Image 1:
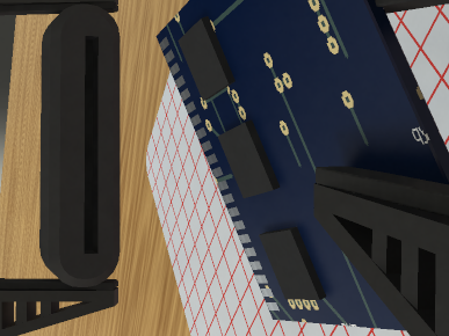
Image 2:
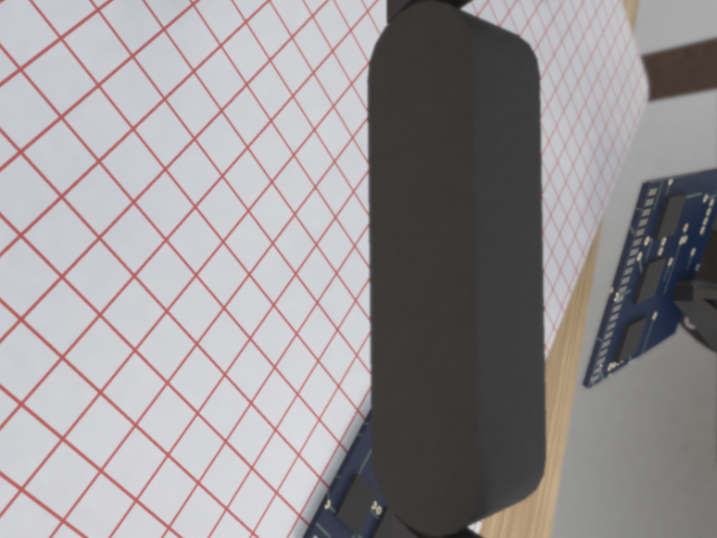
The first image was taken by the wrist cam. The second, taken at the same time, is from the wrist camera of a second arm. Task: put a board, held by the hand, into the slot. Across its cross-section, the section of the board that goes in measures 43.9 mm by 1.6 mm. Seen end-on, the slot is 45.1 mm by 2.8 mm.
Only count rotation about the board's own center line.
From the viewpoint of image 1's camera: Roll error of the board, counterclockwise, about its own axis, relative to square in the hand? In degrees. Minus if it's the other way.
20

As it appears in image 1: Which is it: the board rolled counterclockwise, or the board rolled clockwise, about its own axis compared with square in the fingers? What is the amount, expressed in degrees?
Counterclockwise, 20 deg

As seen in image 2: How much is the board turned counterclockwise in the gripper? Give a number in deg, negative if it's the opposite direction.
-20

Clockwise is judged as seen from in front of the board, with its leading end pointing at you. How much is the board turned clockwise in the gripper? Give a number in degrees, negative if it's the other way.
20
